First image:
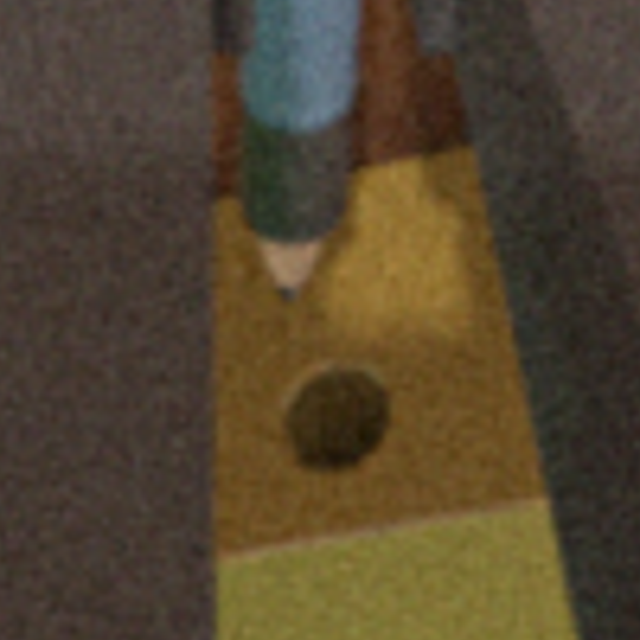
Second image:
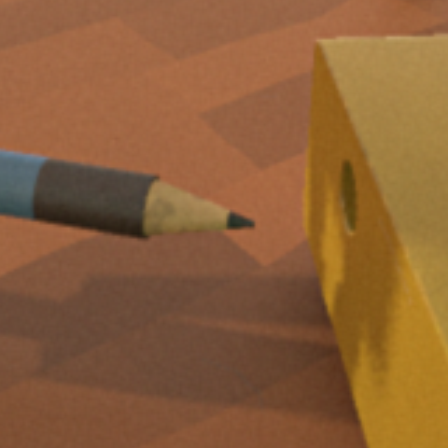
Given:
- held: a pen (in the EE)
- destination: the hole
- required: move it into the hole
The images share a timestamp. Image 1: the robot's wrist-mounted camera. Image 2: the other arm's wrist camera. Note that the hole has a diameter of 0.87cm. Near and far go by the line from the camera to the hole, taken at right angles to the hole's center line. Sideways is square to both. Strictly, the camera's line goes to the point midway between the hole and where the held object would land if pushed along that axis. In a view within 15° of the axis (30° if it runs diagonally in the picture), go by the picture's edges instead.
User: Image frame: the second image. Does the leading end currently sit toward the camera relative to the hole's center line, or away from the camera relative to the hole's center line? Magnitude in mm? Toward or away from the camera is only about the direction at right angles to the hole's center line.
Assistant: 2.1 mm away

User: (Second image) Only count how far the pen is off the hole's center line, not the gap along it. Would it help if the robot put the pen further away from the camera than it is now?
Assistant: No

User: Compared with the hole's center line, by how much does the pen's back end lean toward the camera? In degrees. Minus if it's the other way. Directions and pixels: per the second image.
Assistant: -16
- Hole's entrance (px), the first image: (334, 416)
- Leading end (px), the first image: (288, 297)
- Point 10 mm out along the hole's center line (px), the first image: (294, 347)
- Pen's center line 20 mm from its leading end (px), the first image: (294, 139)
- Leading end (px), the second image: (254, 224)
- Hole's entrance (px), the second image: (348, 196)
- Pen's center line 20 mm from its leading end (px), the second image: (96, 198)
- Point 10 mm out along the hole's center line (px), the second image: (266, 200)
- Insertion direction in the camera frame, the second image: [0.99, -0.03, 0.16]
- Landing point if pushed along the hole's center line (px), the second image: (345, 219)
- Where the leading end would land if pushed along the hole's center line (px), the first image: (334, 375)

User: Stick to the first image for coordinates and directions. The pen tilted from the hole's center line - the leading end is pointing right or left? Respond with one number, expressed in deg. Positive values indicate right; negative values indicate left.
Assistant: -17
